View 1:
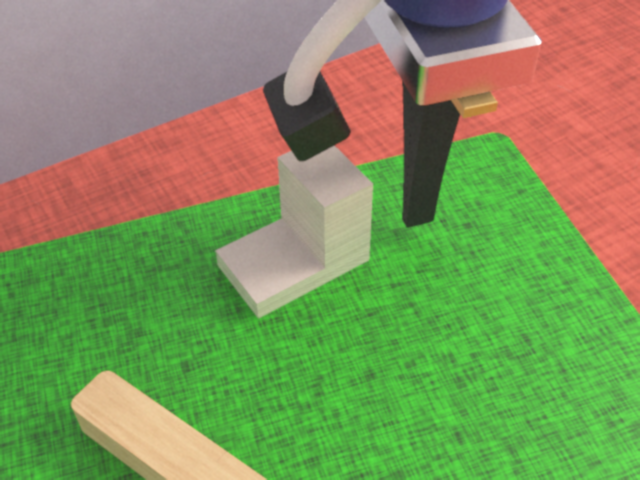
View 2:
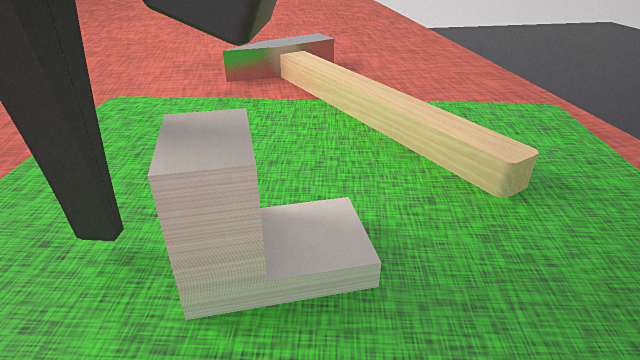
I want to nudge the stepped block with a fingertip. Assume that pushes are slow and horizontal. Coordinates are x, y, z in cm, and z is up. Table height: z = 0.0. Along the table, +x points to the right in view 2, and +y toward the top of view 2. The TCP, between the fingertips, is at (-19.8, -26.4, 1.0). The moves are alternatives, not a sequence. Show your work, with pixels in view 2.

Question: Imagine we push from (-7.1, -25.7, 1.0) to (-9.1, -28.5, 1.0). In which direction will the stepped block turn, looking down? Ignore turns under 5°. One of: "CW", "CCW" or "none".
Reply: Center of mass: (241, 219)
Path: (389, 226) to (351, 271)
Looking along the push, its line passes 4.3 cm left of the center of mass.
Pushing on the left turns it clockwise.
Answer: CW

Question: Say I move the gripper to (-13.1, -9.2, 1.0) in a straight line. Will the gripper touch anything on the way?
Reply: Path of the gripper's tip: (101, 236) to (285, 96)
Height above the table: 1.0 cm to 1.0 cm
Nothing is in the way.
Answer: No.
